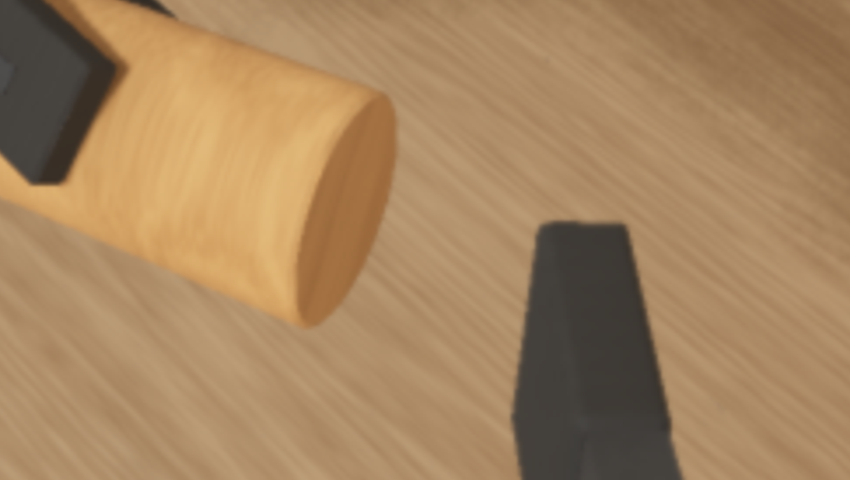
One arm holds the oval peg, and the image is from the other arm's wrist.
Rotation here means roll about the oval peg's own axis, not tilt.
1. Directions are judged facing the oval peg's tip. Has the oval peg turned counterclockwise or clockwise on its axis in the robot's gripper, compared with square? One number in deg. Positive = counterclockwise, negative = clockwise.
-7.9

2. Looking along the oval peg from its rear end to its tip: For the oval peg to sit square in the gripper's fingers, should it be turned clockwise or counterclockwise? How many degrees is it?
7.9° clockwise

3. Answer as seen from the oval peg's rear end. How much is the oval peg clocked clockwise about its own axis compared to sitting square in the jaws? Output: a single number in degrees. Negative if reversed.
-7.9

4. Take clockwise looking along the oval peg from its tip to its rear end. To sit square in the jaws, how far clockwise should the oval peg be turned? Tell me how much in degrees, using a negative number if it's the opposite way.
-7.9
